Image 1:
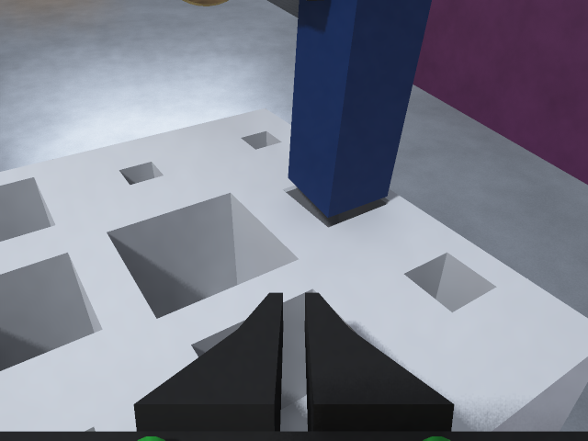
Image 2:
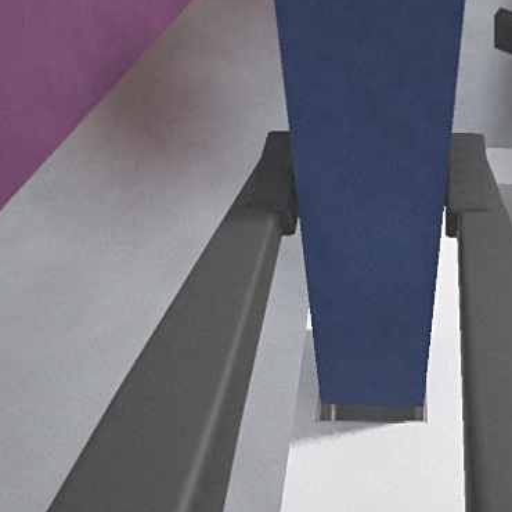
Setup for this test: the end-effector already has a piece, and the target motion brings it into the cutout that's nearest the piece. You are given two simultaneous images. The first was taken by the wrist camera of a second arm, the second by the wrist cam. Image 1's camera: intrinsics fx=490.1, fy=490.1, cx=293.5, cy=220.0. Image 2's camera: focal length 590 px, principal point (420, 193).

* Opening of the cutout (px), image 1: (336, 195)
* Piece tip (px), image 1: (336, 187)
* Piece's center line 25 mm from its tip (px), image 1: (345, 129)
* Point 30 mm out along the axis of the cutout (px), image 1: (341, 124)
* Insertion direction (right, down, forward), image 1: [-0.01, 0.82, 0.58]
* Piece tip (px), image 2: (375, 360)
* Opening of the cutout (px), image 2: (373, 370)
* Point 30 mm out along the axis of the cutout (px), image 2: (372, 314)
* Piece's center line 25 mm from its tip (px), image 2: (375, 304)
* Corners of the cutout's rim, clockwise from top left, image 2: (329, 326), (422, 328), (423, 419), (319, 419)
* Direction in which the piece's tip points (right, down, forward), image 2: [-0.05, 0.76, 0.65]
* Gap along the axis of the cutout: 5 mm
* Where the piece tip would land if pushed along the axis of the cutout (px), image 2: (375, 368)
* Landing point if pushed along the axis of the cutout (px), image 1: (336, 197)
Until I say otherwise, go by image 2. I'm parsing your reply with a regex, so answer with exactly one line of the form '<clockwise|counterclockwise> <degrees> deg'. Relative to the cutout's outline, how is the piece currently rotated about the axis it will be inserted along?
clockwise 1.6 deg
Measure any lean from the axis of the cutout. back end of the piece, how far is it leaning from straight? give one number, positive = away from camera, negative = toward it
+5.3°
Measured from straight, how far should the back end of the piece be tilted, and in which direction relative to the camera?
5.3°, toward the camera
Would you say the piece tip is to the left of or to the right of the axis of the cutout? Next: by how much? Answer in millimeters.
Right, 1 mm
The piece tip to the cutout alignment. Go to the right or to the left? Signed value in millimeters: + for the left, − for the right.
1
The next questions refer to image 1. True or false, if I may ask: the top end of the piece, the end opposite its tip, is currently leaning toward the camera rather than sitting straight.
True
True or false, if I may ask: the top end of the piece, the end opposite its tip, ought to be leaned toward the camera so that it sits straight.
False
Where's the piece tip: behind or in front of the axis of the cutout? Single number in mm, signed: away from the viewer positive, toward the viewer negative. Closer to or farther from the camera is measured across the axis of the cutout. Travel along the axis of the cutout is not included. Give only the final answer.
-1
